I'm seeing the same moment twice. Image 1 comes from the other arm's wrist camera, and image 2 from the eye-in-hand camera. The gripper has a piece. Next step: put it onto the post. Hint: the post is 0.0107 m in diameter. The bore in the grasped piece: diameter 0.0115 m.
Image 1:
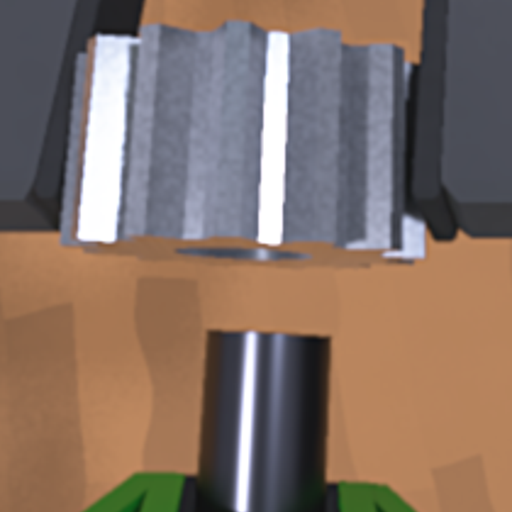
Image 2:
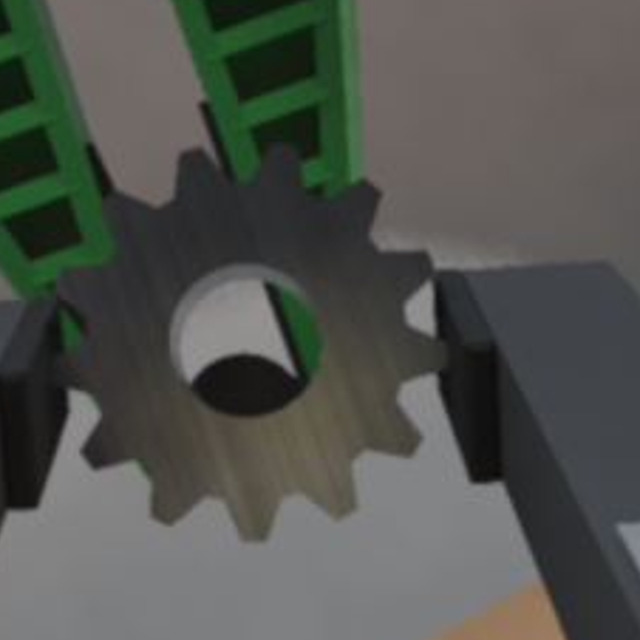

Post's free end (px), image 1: [269, 332]
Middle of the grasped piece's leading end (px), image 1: [243, 254]
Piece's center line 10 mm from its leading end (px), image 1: [249, 133]
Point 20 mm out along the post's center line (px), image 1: [281, 98]
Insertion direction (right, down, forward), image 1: [-0.05, 0.96, -0.29]
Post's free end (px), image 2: [244, 415]
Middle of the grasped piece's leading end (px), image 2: [250, 349]
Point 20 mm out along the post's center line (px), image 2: [232, 405]
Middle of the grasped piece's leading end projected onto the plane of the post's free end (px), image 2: [252, 354]
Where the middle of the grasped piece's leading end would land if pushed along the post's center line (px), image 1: [238, 331]
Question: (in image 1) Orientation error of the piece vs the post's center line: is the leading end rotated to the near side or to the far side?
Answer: Near side
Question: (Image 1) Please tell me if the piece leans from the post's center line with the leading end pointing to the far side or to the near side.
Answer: Near side
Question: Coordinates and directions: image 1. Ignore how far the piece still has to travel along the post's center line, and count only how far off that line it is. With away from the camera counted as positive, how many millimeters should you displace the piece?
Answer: 4.6 mm
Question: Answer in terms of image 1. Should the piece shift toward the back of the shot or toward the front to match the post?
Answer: Toward the back
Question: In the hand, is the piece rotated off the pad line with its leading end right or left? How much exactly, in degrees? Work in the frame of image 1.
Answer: 0 degrees
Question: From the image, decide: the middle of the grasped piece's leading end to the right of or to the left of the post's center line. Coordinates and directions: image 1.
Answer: Left
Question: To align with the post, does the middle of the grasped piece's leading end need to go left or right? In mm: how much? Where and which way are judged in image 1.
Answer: 2.5 mm right
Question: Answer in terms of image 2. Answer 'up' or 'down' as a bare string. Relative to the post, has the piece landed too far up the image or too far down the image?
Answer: up
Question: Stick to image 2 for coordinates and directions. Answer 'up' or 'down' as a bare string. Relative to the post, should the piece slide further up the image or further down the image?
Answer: down
